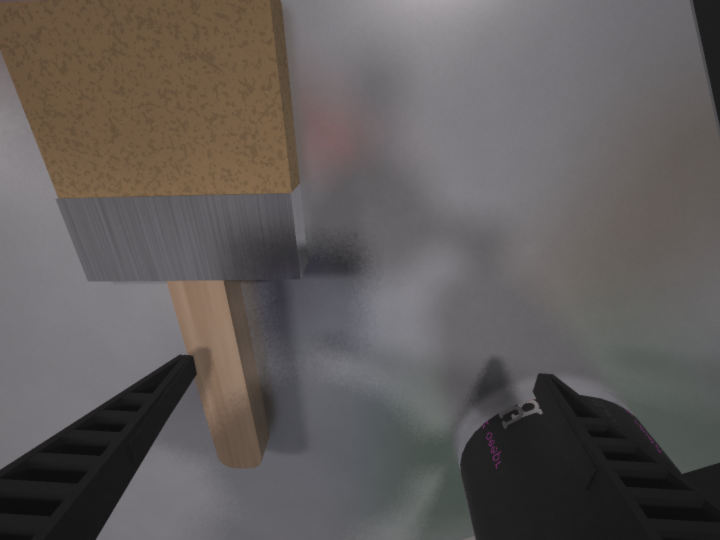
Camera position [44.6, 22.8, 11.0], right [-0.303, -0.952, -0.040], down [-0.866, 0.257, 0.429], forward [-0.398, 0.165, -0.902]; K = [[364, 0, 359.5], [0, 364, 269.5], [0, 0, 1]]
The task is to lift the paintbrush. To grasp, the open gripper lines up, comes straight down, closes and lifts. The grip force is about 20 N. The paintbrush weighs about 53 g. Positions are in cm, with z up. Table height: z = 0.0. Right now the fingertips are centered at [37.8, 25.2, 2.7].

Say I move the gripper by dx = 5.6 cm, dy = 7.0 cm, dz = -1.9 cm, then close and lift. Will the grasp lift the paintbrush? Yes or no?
No
